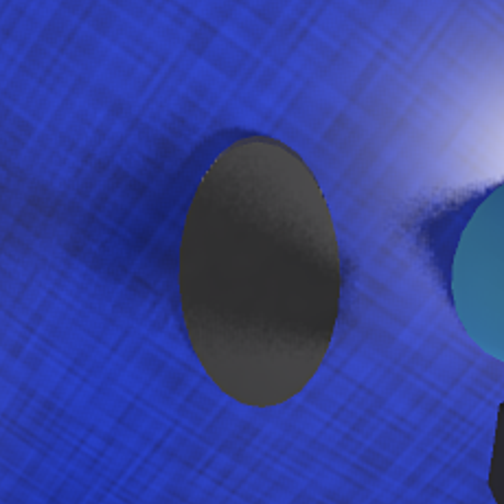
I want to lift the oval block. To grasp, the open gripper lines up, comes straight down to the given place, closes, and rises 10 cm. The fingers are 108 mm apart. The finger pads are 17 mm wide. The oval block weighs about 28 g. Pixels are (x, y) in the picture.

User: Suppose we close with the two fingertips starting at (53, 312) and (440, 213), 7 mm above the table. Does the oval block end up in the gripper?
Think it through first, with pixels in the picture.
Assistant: Way in: clear.
The fingers overlap it by 6 mm from their tips.
Width at the pads: 42 mm
Once gripped, the pads press on it head-on.
Weight: about 28 g
Center of mass: (260, 274), 4 mm horizontally from the middle of where it's gripped
The pads can hold that.
Answer: Yes.
